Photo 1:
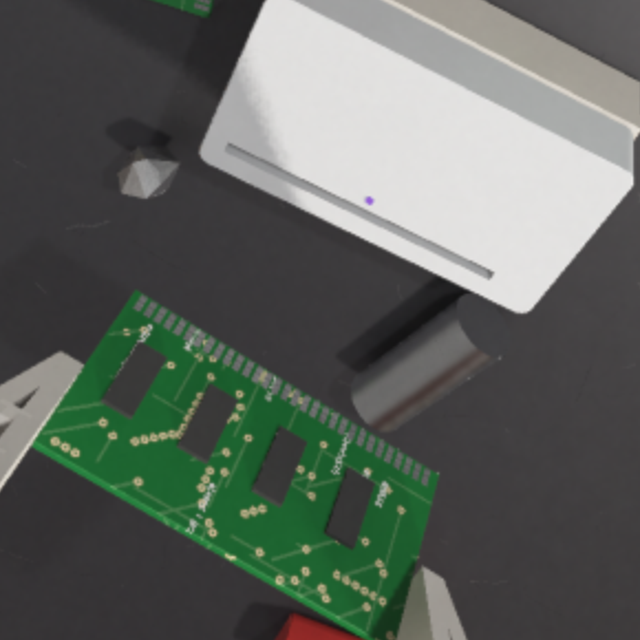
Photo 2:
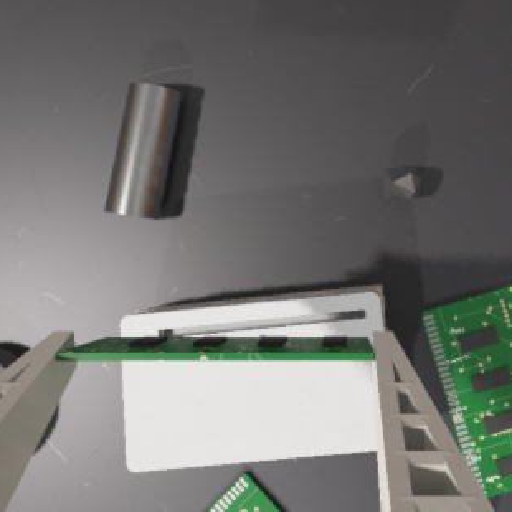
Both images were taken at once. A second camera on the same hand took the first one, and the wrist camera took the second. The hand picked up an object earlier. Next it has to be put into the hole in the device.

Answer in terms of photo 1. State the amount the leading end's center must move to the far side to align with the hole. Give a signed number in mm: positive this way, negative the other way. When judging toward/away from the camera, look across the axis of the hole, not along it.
0.2

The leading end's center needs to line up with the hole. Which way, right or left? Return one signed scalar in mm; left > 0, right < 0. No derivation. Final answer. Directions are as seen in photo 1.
-2.7

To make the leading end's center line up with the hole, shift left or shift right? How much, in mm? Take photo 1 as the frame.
right, 2.7 mm

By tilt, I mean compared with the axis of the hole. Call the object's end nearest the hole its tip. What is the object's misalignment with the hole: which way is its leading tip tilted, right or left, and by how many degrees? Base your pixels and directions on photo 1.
Right, 4 degrees

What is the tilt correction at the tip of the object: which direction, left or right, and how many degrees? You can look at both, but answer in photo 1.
Left, 4°

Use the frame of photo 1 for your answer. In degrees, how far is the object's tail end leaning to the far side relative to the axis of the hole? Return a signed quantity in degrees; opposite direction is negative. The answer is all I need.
0

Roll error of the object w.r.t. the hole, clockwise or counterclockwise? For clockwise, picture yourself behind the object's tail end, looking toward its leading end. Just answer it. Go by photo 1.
clockwise
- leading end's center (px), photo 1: (289, 385)
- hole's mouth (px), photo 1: (361, 213)
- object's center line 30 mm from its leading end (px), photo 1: (228, 523)
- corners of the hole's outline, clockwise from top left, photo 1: (228, 142), (495, 272), (489, 280), (224, 151)
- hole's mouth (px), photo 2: (261, 324)
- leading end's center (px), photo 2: (237, 340)
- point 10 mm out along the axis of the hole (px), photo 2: (255, 327)
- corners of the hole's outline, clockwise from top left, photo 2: (157, 329), (365, 309), (366, 318), (158, 339)
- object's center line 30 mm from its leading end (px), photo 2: (218, 353)
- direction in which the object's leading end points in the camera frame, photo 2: [0.00, 0.19, 0.98]
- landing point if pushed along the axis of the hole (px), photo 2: (269, 322)
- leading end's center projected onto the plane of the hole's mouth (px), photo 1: (350, 208)
